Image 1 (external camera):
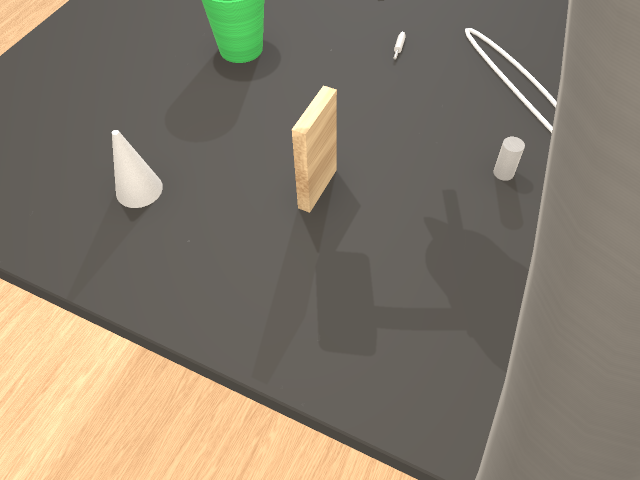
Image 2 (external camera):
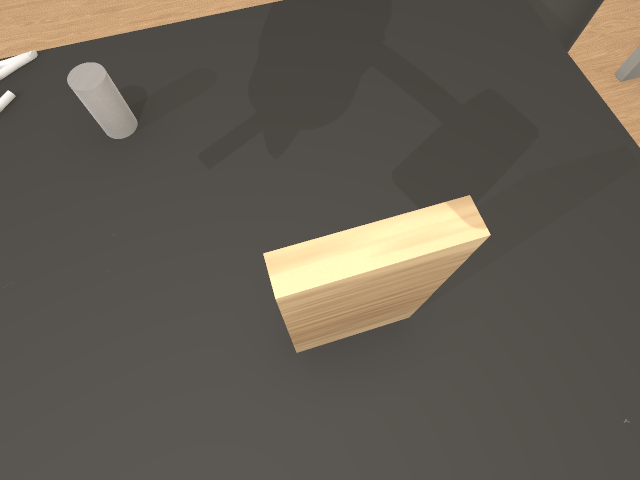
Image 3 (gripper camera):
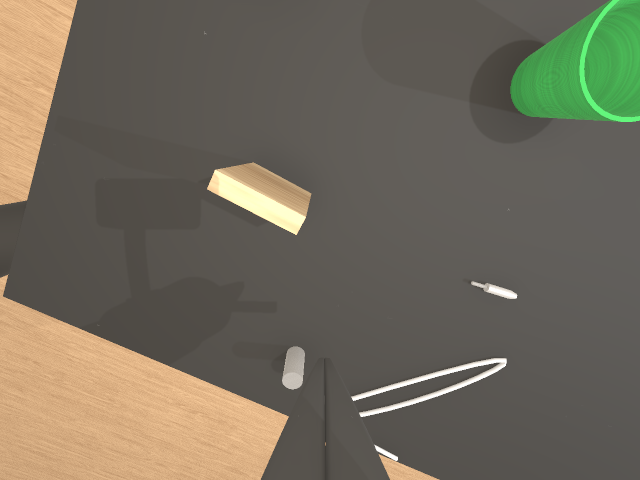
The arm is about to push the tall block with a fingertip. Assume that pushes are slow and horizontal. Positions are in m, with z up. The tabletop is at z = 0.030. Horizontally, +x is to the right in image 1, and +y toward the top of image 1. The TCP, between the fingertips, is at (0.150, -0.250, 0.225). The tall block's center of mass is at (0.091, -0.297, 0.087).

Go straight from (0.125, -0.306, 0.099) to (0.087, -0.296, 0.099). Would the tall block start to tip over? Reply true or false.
true
